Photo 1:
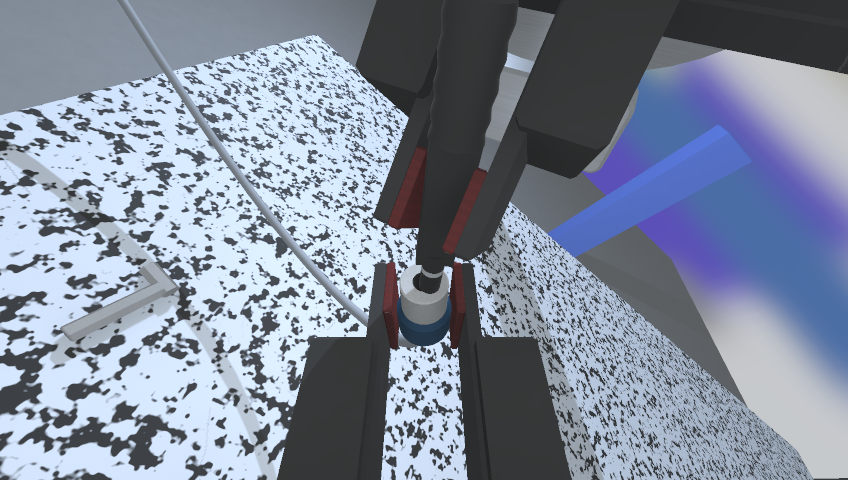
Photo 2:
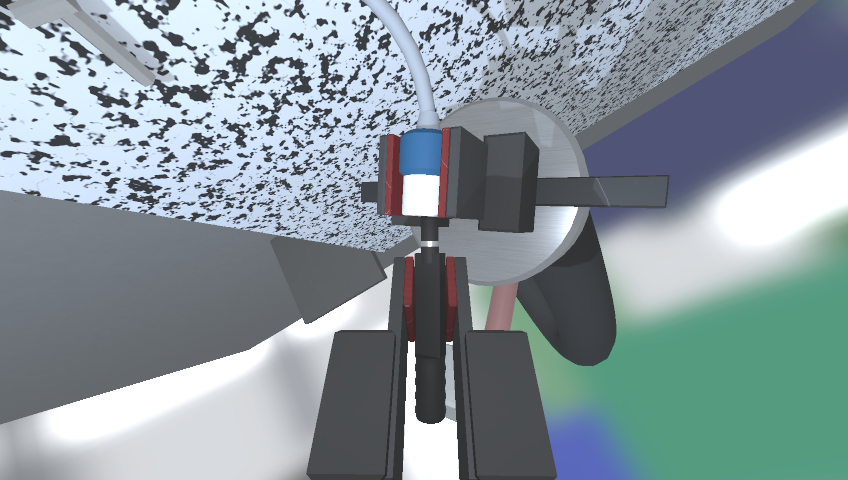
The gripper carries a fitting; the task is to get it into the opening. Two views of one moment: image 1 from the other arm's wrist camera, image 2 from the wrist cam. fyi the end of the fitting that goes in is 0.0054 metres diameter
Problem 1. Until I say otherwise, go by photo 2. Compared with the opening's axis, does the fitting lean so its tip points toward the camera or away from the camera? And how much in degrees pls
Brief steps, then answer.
If it were straight, the fitting would be seen about 89° from end-on
It's seen about 84° from end-on
Its back end leans 89 - 84 = 5° toward the camera, so its tip points away from the camera
So: 5 degrees away
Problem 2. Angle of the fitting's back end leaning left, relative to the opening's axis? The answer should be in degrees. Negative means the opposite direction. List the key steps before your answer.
Tip at [429, 219]
50 mm back along its center line: [430, 386]
If it were straight, that would be at [420, 379]
The difference has a component of 9.7 px right
At about 3.28 px/mm, that's 9.7 / 3.28 = 3.0 mm
Its back end leans asin(3.0 / 50) = 3° that way, so its tip points left
So: -3
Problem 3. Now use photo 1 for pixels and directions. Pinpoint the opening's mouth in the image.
[424, 281]
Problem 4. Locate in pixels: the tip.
[429, 285]
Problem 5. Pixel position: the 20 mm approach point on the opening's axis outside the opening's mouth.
[424, 228]
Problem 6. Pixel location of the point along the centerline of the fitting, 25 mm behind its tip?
[443, 210]
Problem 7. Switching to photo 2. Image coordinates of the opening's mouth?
[423, 216]
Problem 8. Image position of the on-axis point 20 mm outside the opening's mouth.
[419, 282]
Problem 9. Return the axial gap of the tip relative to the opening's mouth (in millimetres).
0.7
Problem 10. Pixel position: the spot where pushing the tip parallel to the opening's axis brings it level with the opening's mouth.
[429, 216]
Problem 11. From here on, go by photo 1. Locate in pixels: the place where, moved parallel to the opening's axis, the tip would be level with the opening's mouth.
[429, 287]
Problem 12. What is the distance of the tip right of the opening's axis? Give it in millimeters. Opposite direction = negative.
+1.3
